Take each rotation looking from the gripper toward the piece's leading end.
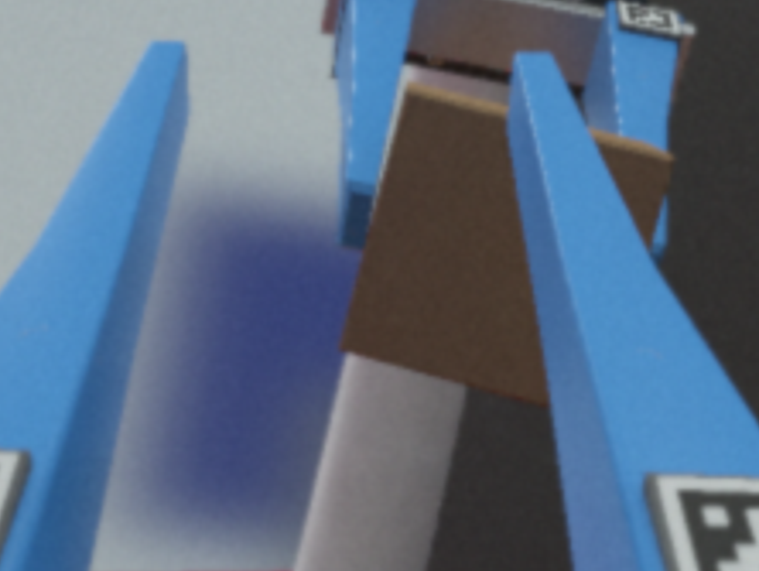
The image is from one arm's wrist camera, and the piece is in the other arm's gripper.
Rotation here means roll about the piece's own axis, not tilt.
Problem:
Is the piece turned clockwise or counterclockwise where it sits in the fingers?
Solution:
Counterclockwise
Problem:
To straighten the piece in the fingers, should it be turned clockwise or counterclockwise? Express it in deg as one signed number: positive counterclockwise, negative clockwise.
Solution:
-3.2
